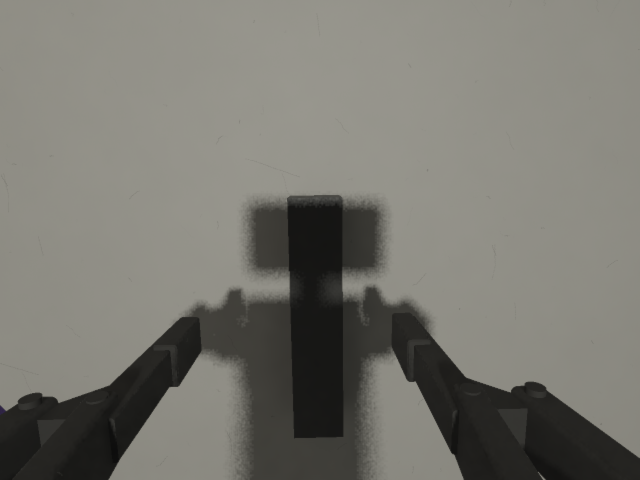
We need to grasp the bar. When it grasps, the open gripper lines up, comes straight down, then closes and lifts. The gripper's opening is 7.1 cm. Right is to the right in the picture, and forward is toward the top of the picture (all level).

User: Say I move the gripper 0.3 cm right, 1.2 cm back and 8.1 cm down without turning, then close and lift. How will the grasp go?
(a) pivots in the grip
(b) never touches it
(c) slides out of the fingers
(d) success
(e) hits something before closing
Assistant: d

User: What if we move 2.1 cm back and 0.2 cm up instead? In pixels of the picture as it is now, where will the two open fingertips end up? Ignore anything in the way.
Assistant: (202, 388) and (390, 384)

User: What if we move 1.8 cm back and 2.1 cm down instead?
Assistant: (217, 352) and (380, 349)

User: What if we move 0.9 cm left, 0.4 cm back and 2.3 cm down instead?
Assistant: (196, 320) and (360, 317)

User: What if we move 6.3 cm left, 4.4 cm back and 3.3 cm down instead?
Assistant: (91, 394) and (242, 391)
